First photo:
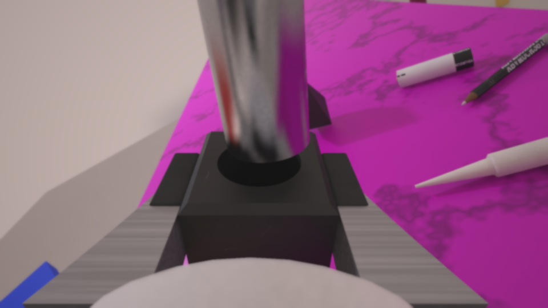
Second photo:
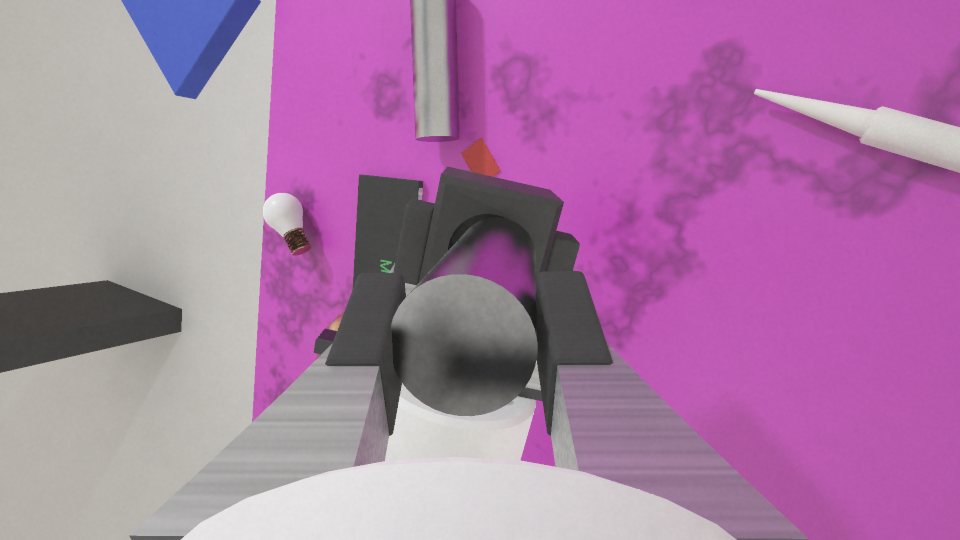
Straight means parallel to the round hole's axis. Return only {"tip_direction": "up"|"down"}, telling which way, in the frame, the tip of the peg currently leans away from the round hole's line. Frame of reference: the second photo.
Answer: {"tip_direction": "down"}
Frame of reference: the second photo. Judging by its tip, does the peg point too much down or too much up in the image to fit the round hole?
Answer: down
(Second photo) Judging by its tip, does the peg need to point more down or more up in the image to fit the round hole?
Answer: up
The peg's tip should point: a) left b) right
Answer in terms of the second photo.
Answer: a
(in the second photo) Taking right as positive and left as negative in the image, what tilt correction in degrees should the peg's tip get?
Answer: -6°
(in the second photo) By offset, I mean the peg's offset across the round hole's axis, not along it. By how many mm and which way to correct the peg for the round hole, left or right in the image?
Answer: 3 mm left
